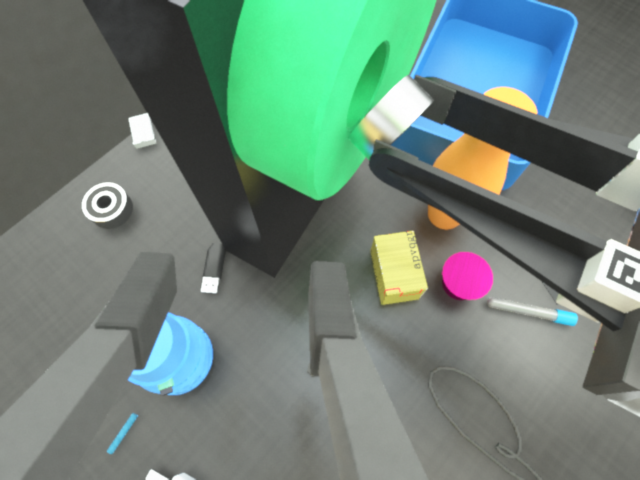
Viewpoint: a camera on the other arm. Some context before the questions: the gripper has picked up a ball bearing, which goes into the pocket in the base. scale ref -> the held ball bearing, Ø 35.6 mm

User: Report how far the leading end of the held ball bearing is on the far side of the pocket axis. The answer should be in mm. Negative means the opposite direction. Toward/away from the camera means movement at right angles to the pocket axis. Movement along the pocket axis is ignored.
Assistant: +1
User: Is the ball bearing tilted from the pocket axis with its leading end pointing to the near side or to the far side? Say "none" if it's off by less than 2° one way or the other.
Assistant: near side
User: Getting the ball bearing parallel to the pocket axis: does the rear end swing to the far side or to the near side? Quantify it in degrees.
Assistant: near side, 7.7°
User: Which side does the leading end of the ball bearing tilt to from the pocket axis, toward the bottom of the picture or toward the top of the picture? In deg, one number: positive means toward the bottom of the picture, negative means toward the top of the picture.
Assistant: -20.6
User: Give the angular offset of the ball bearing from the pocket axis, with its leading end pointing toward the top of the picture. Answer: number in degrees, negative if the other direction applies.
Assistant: +20.6
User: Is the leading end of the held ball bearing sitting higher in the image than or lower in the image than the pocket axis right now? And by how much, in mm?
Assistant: lower, 6 mm
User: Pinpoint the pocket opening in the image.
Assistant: x=368, y=87
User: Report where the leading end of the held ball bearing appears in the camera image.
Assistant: x=377, y=107
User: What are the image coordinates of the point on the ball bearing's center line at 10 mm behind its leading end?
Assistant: x=394, y=124
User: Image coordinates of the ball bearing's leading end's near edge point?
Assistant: x=372, y=108
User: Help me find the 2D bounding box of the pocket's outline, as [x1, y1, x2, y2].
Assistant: [347, 42, 388, 128]
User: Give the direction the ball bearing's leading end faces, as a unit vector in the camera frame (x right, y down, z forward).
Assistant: [-0.71, -0.70, -0.06]
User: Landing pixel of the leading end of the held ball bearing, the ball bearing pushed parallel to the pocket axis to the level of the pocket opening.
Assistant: x=363, y=101
